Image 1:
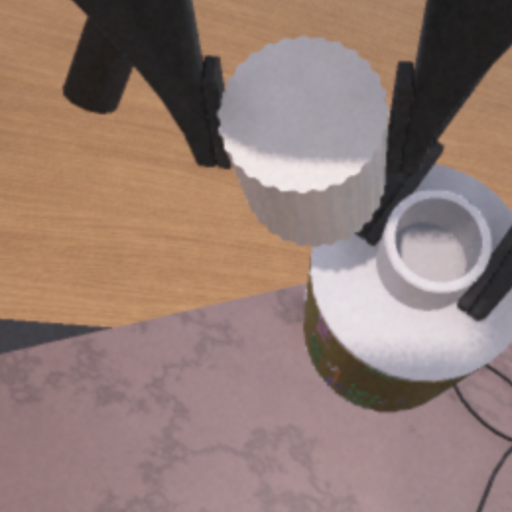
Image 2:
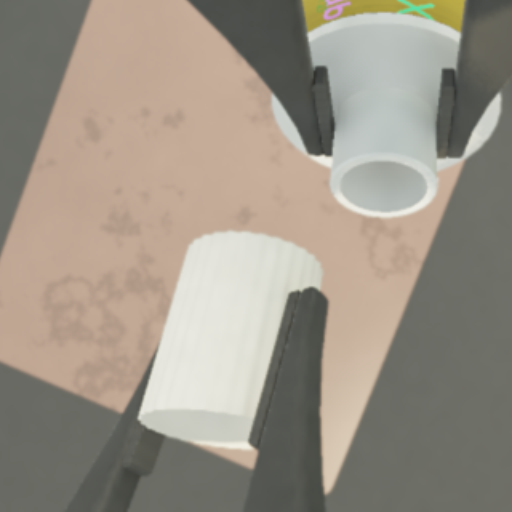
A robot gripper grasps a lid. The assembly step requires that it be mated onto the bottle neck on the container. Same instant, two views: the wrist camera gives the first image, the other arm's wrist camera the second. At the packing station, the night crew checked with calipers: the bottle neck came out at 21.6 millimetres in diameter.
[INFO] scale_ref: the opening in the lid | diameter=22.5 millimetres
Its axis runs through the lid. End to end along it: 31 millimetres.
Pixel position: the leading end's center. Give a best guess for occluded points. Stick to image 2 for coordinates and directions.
(255, 264)
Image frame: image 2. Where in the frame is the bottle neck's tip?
(383, 187)
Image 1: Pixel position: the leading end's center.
(314, 179)
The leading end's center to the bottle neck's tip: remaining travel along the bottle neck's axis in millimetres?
12.6 mm
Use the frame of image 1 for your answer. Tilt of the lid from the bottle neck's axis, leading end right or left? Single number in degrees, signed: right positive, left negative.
5
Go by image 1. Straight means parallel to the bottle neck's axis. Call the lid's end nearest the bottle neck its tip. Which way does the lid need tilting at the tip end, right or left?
Left
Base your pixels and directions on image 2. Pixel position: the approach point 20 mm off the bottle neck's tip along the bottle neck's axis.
(380, 278)
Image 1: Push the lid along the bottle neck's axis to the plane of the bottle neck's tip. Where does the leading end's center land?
(312, 200)
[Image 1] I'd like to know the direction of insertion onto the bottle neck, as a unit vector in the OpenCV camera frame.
[-0.03, 0.38, 0.93]
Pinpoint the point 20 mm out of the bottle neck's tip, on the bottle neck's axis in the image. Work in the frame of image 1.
(457, 207)
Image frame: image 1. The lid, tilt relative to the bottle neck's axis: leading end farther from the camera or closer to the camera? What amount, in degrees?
Farther, 2 degrees
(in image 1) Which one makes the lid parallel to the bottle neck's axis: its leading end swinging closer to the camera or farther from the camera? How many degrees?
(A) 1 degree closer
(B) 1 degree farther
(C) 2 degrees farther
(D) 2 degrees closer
D
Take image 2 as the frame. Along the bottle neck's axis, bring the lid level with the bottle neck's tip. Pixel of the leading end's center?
(264, 210)
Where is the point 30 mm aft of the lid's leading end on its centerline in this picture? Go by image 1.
(303, 113)
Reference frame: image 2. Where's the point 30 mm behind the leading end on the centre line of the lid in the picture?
(219, 424)
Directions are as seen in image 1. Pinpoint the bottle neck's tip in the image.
(438, 239)
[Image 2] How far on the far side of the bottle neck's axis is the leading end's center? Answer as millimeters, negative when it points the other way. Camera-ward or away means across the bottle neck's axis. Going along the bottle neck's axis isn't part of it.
12.0
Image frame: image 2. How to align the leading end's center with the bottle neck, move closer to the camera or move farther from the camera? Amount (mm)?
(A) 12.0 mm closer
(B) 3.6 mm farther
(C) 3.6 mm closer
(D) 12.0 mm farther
A
